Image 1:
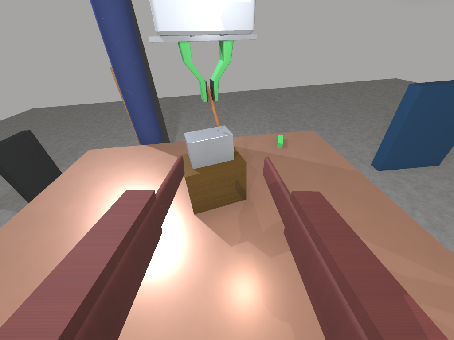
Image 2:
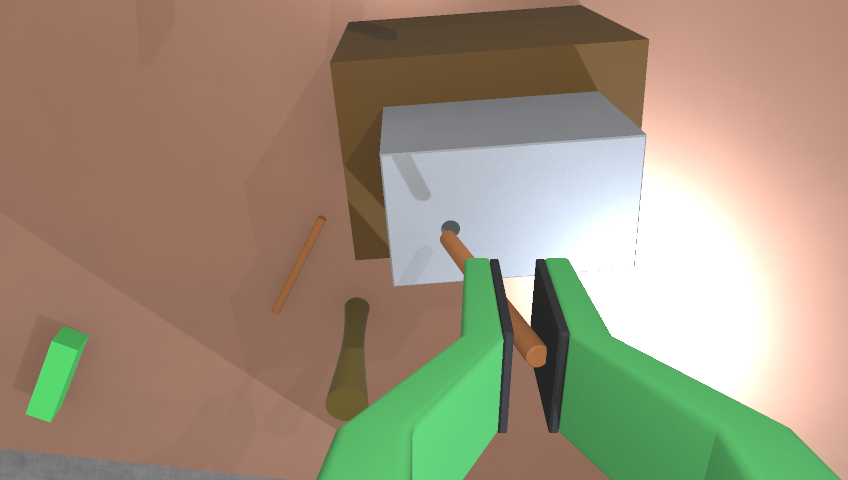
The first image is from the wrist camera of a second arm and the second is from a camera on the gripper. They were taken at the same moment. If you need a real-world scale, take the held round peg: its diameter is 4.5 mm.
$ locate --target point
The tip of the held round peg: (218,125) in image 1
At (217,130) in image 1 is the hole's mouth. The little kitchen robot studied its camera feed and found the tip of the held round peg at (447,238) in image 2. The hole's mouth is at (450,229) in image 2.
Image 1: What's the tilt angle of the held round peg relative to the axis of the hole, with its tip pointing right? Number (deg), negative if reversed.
+10

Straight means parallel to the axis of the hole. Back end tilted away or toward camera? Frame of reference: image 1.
toward

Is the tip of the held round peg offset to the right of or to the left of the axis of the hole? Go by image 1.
right

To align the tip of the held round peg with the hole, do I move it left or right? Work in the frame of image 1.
left

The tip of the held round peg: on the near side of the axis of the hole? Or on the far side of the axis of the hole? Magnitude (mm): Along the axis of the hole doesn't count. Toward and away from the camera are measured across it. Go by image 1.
1.5 mm to the near side

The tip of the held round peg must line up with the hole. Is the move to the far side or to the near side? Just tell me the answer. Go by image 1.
far side
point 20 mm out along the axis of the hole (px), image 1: (216,118)
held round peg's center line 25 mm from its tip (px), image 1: (214,111)
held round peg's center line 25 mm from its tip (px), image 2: (475,274)
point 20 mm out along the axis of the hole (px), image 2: (456,263)
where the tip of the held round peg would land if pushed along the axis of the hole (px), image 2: (445,223)
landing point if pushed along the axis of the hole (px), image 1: (218,131)

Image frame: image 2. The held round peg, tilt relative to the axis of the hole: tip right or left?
left
